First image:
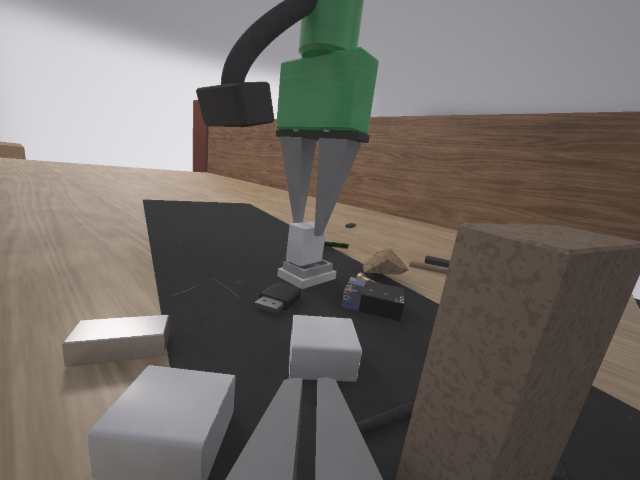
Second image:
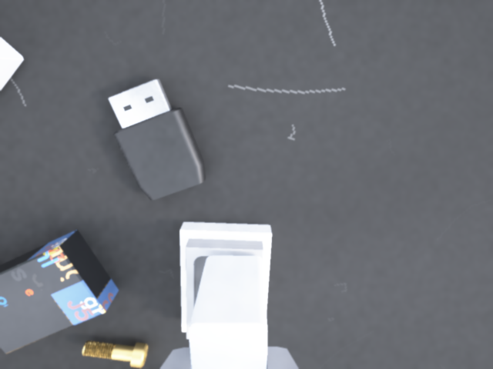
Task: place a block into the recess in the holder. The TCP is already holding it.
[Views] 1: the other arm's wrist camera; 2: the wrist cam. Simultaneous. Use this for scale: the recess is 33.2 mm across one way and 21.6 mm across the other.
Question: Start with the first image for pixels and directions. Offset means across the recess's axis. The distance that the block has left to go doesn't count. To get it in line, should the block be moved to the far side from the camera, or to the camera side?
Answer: To the camera side, 1.2 mm.
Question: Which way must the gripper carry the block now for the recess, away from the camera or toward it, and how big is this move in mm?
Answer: Toward the camera, 1.2 mm.
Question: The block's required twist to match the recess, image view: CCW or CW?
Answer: CW
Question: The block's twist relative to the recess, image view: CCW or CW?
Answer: CCW
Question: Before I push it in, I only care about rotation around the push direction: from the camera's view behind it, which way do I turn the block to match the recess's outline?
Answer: Clockwise
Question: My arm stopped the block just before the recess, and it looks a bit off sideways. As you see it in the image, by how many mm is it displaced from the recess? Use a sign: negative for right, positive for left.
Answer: +4.6 mm
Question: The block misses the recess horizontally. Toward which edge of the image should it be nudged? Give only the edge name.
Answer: right
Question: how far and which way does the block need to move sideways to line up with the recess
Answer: 4.6 mm right
